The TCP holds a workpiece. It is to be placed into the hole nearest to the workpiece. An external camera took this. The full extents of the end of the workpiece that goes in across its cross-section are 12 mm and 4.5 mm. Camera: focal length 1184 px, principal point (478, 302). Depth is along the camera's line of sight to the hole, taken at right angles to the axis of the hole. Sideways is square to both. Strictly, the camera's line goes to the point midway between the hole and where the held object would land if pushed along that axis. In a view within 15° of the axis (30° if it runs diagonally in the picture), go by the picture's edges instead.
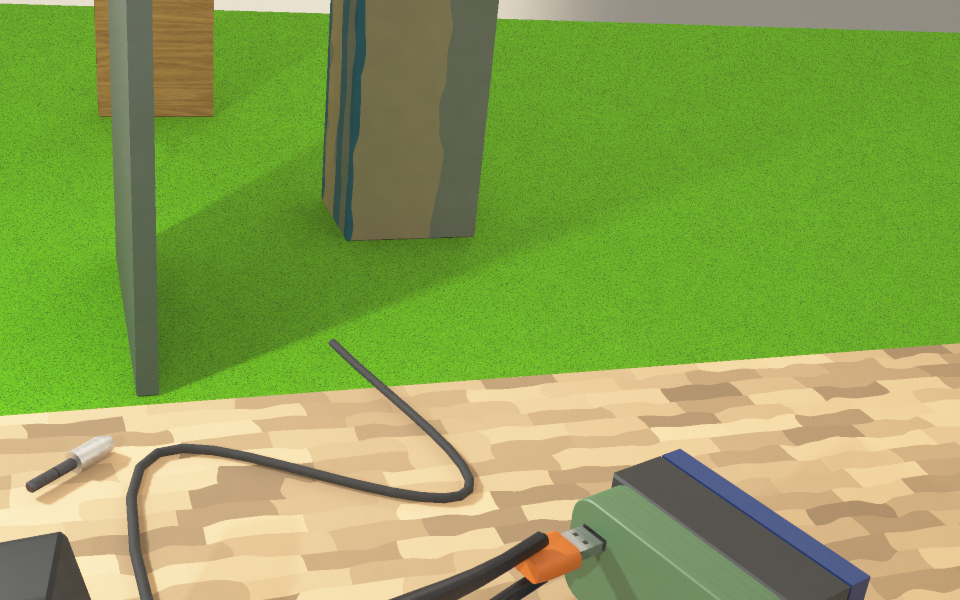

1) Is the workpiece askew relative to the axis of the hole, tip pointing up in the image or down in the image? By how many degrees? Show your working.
Tip at (591, 538)
30 mm back along its center line: (527, 564)
If it were straight, that would be at (526, 564)
The difference has a component of 0.2 px down in the image
At about 2.97 px/mm, that's 0.2 / 2.97 = 0.1 mm
Its back end leans asin(0.1 / 30) = 0° that way
Answer: 0 deg

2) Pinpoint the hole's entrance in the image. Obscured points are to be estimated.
(594, 537)

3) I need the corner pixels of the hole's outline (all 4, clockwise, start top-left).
(583, 522), (606, 541), (604, 552), (581, 533)

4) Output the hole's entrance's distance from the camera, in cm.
43.6 cm

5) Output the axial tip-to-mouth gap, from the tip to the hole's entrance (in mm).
1.4

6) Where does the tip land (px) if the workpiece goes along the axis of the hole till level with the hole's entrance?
(594, 537)
